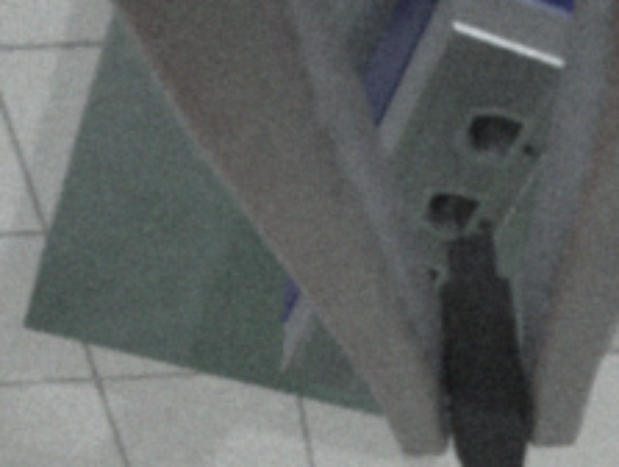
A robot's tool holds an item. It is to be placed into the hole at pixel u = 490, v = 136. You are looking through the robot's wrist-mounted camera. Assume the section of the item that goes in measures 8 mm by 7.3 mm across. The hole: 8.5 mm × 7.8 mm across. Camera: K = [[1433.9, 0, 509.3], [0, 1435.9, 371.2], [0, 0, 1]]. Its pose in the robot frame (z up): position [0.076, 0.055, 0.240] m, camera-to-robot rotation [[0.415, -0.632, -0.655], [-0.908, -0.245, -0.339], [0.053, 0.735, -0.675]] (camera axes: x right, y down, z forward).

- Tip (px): [469, 252]
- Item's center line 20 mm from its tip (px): [480, 341]
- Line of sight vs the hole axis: 38°
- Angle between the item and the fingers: 68°
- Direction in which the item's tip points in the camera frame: [-0.09, -0.71, 0.70]
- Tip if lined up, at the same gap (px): [495, 206]
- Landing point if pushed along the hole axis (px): [466, 182]
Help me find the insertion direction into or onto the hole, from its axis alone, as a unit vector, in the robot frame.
[0.00, 0.00, -1.00]
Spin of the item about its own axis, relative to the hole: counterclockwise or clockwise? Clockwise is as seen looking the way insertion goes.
Counterclockwise
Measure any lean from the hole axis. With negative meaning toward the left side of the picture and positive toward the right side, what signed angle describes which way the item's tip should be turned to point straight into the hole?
+2°
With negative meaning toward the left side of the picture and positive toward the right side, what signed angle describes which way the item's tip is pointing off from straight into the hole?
-2°
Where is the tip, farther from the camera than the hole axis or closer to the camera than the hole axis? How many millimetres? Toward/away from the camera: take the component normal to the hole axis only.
9.1 mm farther
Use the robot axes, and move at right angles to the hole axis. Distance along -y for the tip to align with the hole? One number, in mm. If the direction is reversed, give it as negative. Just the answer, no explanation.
-0.1
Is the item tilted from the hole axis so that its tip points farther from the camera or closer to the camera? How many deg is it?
2° farther
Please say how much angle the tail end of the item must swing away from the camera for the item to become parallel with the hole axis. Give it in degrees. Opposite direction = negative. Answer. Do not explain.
2
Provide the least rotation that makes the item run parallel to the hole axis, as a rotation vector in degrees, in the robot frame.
[-1, -3, 0]
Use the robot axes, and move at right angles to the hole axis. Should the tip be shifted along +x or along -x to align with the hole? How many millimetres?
10.1 mm +x
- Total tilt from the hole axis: 3°
